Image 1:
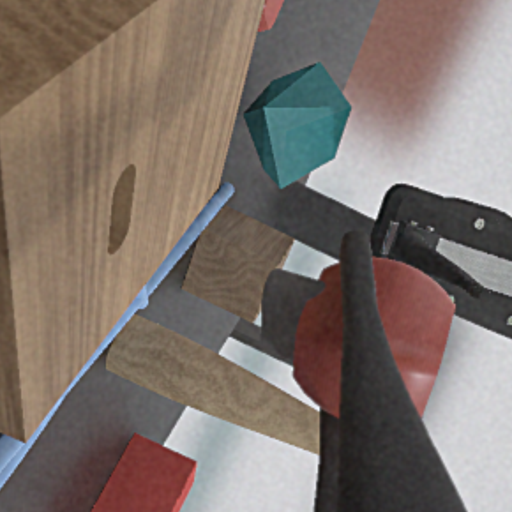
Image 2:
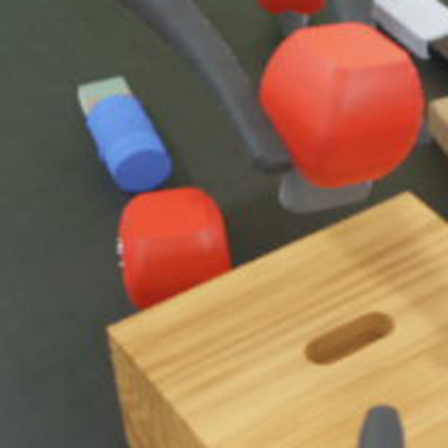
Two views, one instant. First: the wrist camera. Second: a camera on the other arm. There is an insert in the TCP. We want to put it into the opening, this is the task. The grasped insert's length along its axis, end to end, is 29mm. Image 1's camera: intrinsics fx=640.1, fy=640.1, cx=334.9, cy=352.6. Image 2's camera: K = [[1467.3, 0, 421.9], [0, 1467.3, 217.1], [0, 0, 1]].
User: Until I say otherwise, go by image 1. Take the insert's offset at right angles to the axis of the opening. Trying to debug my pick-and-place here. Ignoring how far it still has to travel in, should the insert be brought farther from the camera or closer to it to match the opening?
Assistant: Farther
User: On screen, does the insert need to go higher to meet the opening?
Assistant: Yes
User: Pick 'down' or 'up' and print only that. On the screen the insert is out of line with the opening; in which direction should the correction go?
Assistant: up
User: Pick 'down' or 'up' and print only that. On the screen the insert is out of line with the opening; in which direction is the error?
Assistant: down
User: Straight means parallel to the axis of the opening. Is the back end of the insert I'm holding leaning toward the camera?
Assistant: Yes.
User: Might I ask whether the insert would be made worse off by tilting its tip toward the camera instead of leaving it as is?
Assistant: No
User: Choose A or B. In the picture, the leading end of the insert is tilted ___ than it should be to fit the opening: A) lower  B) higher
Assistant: A
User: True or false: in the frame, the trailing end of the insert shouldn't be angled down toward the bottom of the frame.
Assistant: False
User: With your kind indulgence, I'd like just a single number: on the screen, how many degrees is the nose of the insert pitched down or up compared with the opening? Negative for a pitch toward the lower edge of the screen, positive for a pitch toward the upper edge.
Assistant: -9°
